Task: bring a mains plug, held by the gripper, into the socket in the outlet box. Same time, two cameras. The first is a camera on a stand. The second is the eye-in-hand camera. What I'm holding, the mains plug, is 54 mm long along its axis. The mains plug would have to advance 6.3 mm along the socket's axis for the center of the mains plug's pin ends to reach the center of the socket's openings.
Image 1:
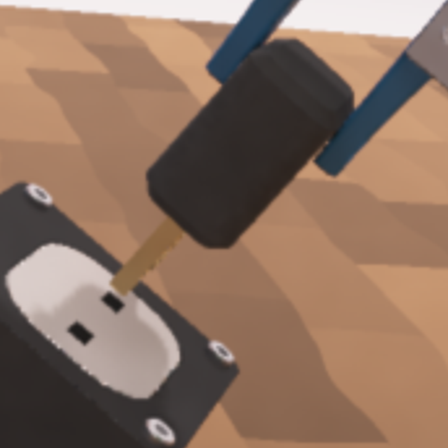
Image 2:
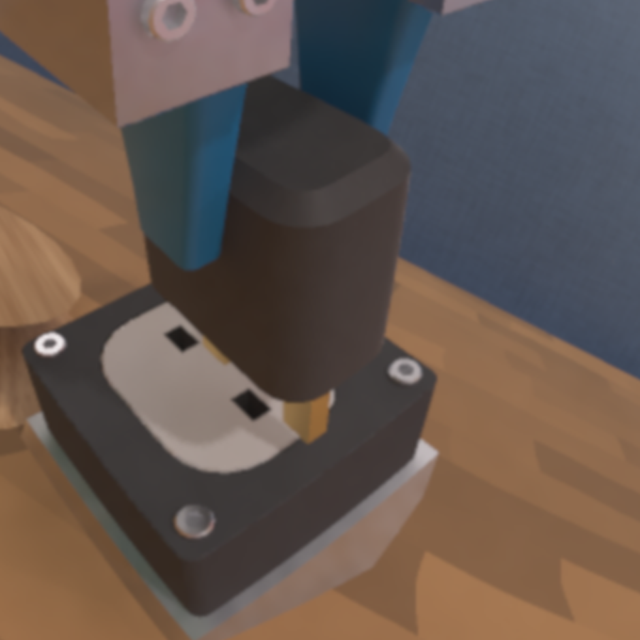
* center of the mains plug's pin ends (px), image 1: (133, 274)
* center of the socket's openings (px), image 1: (97, 317)
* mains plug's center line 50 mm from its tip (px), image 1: (298, 89)
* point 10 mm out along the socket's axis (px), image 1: (128, 279)
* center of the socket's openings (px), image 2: (214, 370)
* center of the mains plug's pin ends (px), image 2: (261, 388)
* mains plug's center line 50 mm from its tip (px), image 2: (258, 143)
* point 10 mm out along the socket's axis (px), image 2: (212, 333)
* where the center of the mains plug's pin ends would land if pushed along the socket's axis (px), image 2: (260, 410)
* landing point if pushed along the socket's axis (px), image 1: (114, 297)

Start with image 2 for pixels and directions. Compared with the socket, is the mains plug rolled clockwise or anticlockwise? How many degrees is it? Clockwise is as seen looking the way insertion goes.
0 degrees

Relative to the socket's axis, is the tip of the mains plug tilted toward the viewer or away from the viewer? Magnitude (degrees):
away, 3 degrees

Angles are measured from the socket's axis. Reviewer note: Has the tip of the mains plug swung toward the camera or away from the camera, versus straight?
The tip has swung 3° away from the camera.

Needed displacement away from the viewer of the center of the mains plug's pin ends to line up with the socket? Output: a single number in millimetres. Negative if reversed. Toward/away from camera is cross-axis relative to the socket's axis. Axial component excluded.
10.2

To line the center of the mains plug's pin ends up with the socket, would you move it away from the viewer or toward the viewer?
away
